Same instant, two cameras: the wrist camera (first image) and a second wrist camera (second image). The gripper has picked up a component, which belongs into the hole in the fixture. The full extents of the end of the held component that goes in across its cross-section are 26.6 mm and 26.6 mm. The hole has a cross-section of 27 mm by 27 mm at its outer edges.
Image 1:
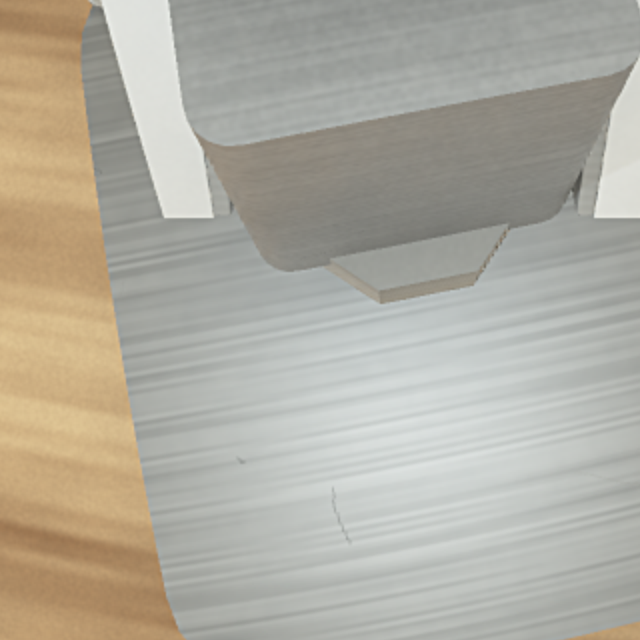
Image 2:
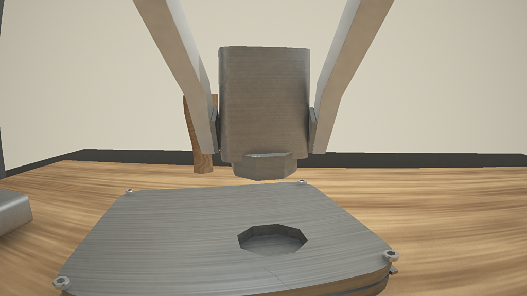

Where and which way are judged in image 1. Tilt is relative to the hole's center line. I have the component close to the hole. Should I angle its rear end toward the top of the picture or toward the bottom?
Bottom

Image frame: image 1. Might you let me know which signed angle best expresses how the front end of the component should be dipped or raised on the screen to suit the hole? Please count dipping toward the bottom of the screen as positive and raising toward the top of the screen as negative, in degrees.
-4°

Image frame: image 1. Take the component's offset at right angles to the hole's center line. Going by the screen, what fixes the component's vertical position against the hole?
Bring it higher

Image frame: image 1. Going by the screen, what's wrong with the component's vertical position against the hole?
It's low
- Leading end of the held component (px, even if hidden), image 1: [404, 190]
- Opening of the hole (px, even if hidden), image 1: [380, 123]
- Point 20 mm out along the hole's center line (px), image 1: [379, 81]
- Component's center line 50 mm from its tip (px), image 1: [404, 8]
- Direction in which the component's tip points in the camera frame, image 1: [0.00, 0.28, 0.96]
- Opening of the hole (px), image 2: [271, 238]
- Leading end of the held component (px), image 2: [263, 170]
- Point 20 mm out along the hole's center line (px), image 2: [271, 192]
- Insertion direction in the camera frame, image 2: [0.01, 0.99, 0.16]
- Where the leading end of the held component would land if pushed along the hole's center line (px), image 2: [264, 223]
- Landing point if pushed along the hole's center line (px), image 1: [401, 226]

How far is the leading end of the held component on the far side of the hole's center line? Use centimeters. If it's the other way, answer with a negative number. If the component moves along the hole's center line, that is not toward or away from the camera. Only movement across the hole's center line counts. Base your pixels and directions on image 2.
1.5
